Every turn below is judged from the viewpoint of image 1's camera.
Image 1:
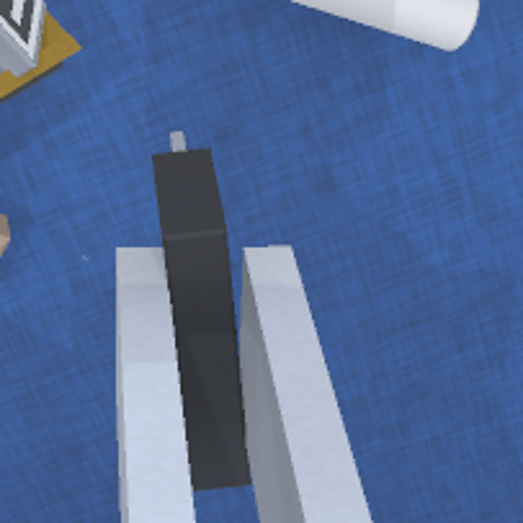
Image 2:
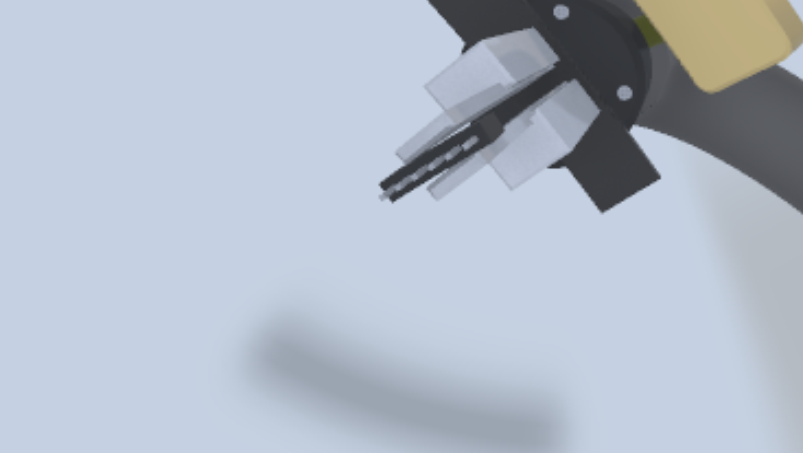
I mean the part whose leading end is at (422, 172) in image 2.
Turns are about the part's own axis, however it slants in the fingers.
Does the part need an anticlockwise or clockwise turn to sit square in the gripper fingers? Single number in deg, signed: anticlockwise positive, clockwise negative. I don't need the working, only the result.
-6.9
